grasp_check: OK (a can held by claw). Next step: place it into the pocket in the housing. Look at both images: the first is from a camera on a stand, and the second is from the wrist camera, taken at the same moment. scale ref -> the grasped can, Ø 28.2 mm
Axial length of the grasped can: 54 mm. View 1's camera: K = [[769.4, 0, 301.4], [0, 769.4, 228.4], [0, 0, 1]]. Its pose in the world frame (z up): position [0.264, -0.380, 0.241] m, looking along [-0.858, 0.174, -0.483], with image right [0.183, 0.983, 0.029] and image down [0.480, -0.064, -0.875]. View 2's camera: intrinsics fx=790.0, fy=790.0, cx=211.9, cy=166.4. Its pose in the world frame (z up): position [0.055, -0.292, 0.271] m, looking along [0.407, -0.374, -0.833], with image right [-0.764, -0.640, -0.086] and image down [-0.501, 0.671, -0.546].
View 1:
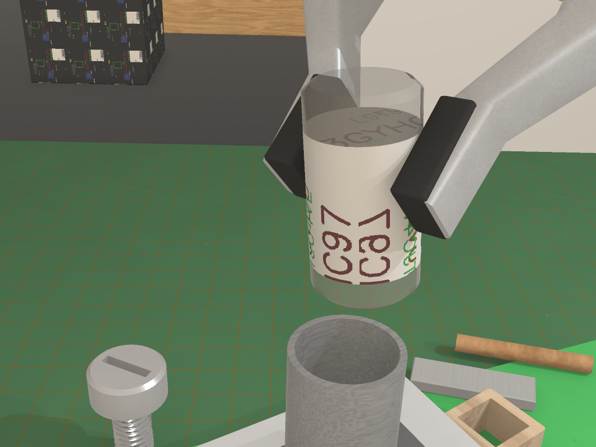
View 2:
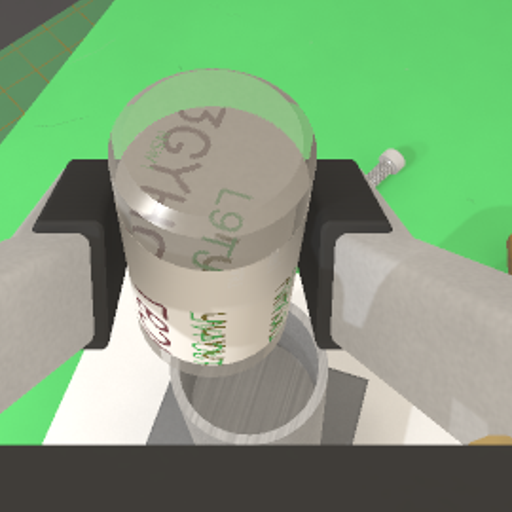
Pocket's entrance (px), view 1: (347,349)
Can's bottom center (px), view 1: (365,283)
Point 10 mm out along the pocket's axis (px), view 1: (349,320)
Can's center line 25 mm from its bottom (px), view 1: (363,195)
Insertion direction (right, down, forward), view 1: [-0.03, 0.88, 0.48]
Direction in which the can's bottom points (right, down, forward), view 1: [0.05, 0.89, 0.45]
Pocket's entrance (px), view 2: (248,363)
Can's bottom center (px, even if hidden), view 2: (212,308)
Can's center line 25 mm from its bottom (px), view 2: (212,243)
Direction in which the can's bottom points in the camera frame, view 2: [0.00, 0.57, 0.82]
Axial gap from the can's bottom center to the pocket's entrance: 25.5 mm
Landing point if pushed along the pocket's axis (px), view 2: (222,355)
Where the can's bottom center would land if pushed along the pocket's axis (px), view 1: (358,361)
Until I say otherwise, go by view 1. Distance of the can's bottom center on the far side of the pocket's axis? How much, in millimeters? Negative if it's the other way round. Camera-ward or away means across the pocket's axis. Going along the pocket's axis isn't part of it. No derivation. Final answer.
-4.7
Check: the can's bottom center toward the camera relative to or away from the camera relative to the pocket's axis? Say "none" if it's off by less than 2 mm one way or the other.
Toward
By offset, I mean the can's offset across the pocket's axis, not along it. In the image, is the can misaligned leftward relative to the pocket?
No
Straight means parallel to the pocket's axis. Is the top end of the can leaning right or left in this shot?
Left.
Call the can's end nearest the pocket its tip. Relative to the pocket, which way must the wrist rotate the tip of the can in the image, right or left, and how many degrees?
Left, 5 degrees
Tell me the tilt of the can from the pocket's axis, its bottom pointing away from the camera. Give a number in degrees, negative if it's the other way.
-2
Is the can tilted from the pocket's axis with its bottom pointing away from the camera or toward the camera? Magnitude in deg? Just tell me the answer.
2 degrees toward
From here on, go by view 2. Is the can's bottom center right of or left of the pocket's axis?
Left
